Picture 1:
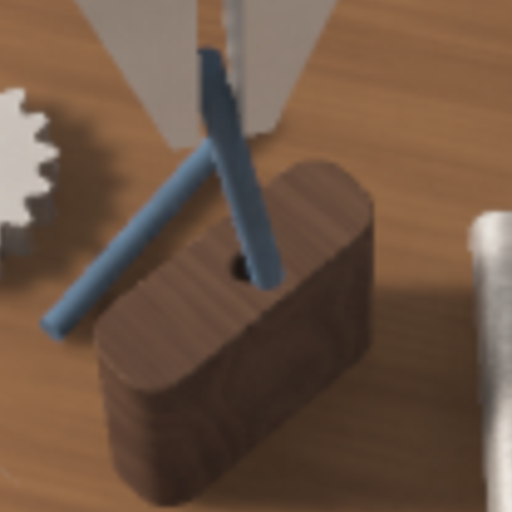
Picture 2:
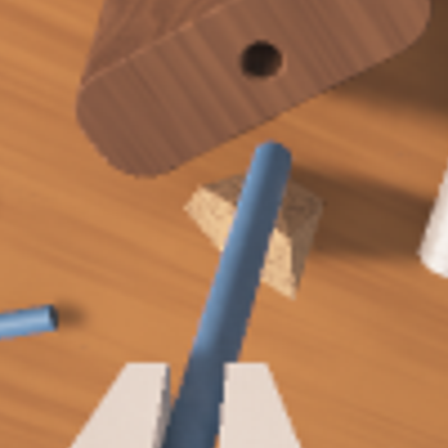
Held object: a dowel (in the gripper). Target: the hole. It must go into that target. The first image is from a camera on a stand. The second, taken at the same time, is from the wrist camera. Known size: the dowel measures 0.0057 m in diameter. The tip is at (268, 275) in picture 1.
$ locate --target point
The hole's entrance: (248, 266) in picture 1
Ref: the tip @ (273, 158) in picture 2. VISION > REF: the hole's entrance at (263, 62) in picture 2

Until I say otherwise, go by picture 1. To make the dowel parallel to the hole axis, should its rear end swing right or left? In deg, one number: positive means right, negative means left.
7
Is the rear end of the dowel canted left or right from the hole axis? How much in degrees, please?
7 degrees left
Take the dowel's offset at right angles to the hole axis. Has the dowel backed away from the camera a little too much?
No
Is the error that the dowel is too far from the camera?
No
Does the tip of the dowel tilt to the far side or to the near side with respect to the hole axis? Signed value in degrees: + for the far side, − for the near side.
1
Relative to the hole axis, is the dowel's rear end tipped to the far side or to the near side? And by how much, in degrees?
1 degree to the near side
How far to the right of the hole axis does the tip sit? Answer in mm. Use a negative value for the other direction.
3.4
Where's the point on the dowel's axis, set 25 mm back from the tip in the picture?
(245, 199)
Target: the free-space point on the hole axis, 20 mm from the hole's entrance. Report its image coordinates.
(245, 204)
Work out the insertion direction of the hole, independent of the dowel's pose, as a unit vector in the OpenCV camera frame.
[0.05, 0.63, 0.77]
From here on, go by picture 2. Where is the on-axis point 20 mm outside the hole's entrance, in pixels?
(259, 129)
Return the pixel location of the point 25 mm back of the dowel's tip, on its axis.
(244, 256)
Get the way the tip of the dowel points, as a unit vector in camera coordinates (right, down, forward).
[0.13, -0.60, 0.79]
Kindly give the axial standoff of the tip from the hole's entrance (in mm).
11.7
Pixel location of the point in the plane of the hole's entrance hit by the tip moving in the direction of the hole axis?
(274, 119)
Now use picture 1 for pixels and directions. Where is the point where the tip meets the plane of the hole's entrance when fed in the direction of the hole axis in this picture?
(269, 310)
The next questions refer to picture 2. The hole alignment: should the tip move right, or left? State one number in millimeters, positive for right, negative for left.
-2.2
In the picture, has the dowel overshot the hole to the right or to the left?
It has overshot to the right.
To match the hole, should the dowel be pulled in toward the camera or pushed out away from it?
Pulled in
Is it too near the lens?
No
